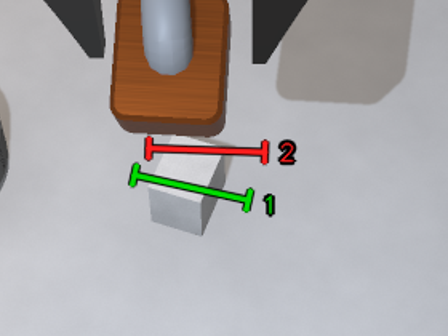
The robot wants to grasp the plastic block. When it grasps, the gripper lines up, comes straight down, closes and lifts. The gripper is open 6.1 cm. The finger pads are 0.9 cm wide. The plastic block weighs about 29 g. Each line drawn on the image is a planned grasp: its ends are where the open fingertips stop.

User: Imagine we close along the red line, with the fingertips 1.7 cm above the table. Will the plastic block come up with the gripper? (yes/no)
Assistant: no
